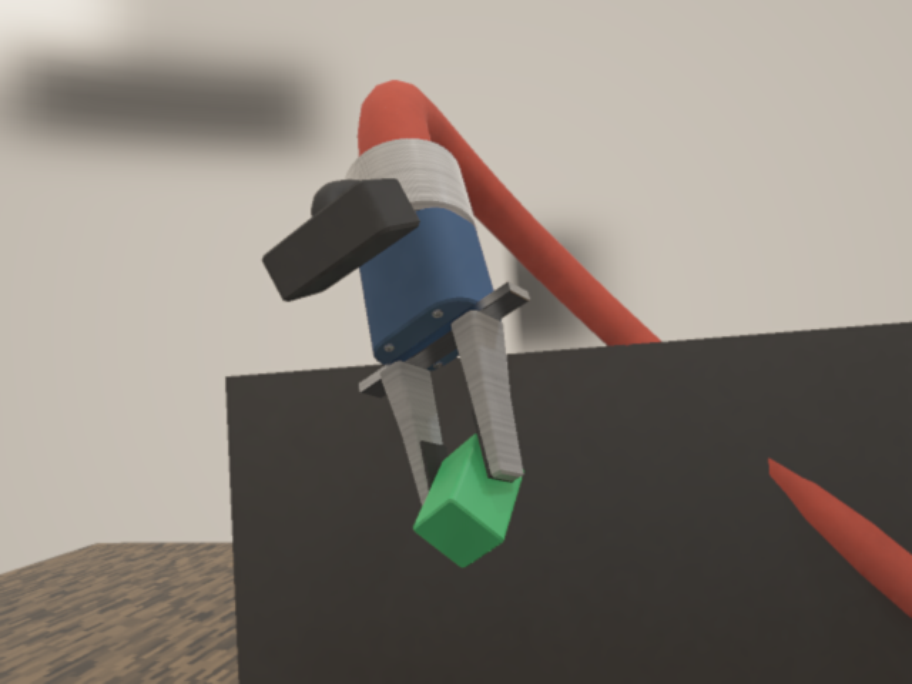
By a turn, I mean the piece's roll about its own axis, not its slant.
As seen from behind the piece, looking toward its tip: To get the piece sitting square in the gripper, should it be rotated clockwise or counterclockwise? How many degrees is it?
Counterclockwise, 10°

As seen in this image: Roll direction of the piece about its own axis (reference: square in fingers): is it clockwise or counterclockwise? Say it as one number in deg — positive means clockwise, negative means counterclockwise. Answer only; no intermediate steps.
-10

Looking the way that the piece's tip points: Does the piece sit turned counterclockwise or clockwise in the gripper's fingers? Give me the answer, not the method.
Clockwise
